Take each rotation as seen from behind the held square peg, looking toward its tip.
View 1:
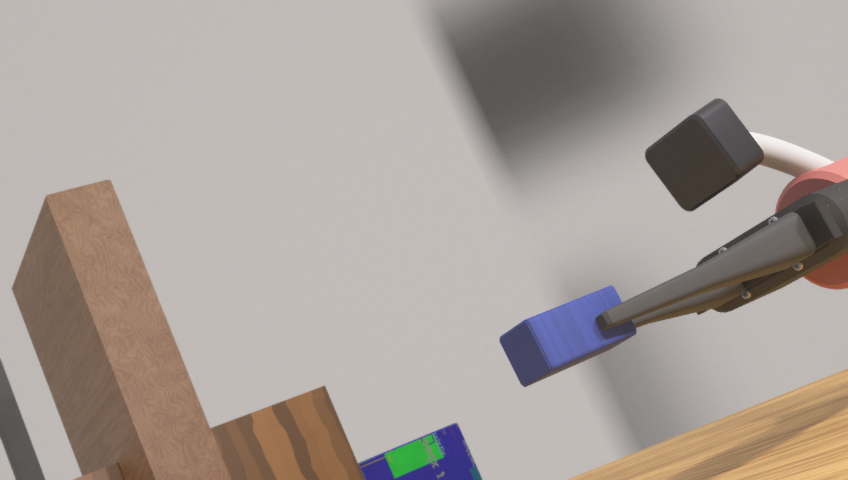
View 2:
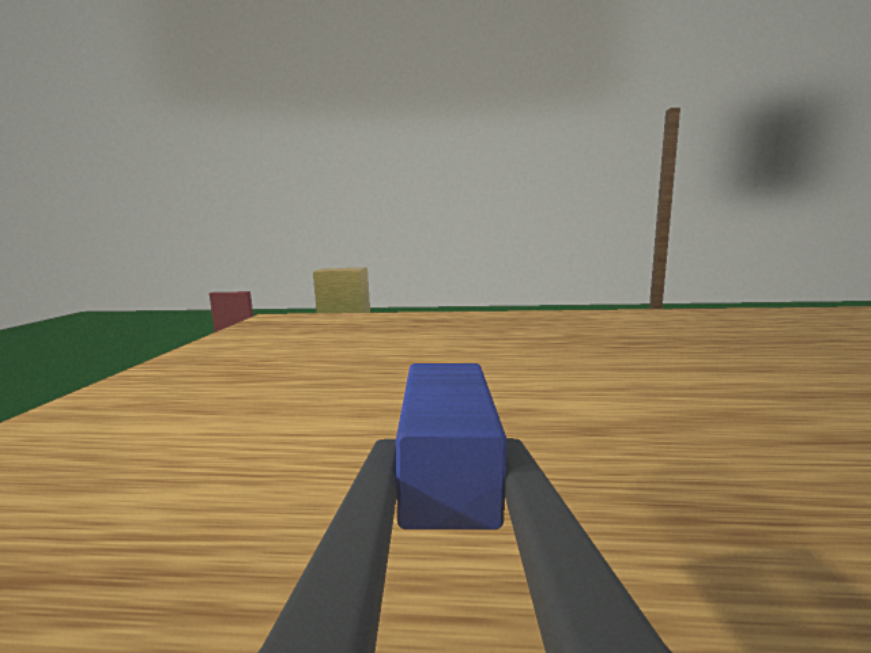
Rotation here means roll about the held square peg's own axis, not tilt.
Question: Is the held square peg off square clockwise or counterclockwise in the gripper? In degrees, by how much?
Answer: 0.4 deg clockwise
